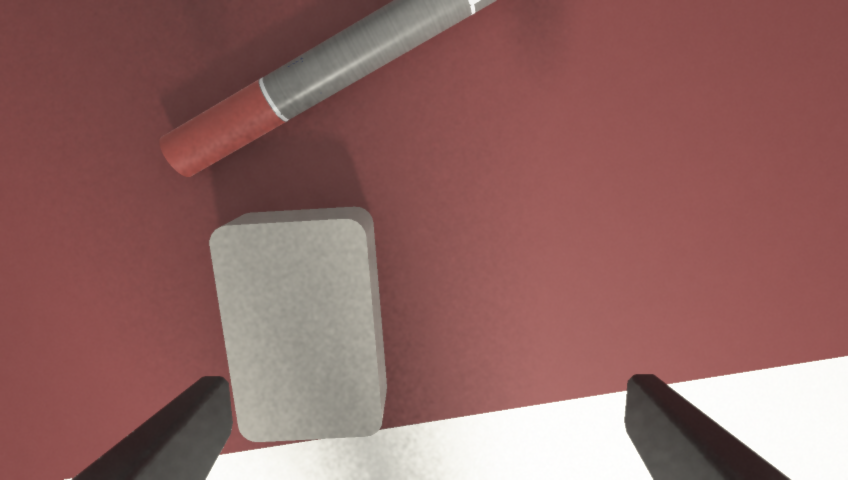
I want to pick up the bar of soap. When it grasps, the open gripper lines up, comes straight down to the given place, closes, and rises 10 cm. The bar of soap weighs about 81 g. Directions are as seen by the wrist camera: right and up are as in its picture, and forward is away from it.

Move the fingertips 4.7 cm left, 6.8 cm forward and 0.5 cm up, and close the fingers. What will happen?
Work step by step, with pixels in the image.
Open fingertips: [172, 333] and [428, 332]
Their height above the table: 1.1 cm
Way in: clear.
The fingers overlap it by 1.3 cm from their tips.
Width at the pads: 5.2 cm
Once gripped, the pads press on it head-on.
Weight: about 81 g
Center of mass: [307, 323], 0.4 cm horizontally from the middle of where it's gripped
The pads can hold that.
Answer: It's held firmly, and lifts cleanly.

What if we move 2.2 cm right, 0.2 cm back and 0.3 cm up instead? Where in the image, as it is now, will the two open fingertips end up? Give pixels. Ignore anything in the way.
[319, 391] and [721, 390]

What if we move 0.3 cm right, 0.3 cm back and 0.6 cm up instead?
[241, 380] and [644, 378]

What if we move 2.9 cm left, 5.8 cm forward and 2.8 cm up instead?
[209, 274] and [479, 272]
